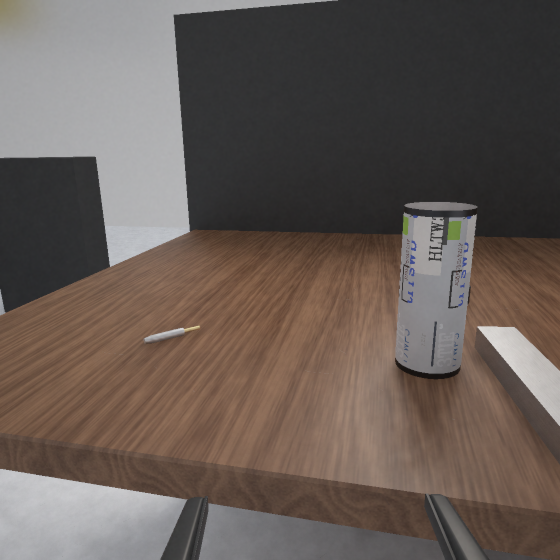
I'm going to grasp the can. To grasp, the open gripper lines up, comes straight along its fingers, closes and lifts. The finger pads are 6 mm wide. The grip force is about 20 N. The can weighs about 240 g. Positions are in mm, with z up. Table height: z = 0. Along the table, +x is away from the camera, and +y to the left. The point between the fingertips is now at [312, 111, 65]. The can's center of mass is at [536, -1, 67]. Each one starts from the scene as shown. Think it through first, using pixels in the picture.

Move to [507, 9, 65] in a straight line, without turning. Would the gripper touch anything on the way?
Path of the gripper's tip: [316, 501] to [432, 303]
Height above the table: 65 mm to 65 mm
Nothing is in the way.
Answer: No.

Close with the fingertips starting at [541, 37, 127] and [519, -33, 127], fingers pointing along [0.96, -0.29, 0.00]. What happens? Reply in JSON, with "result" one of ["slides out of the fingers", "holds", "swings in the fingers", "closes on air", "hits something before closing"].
Open fingertips: [388, 214] and [490, 217]
Their height above the table: 127 mm
Way in: clear.
The fingers overlap it by 20 mm from their tips.
Width at the pads: 50 mm
Once gripped, the pads press on it about 15° from head-on.
Weight: about 240 g
Center of mass: [433, 289]
The pads can hold that.
Answer: {"result": "holds"}

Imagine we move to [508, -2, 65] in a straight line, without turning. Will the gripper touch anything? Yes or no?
Path of the gripper's tip: [316, 501] to [446, 302]
Height above the table: 65 mm to 65 mm
Nothing is in the way.
Answer: No
